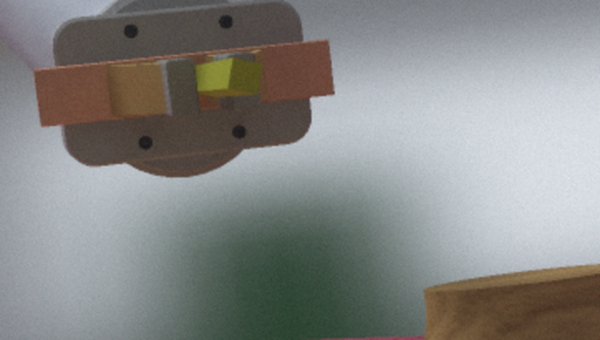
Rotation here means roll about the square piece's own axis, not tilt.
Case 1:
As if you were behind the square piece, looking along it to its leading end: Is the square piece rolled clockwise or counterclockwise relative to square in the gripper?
counterclockwise
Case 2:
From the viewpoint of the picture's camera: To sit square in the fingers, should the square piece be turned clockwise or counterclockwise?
counterclockwise
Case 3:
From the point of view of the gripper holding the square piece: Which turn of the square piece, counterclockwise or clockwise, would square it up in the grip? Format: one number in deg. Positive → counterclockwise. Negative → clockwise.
-17
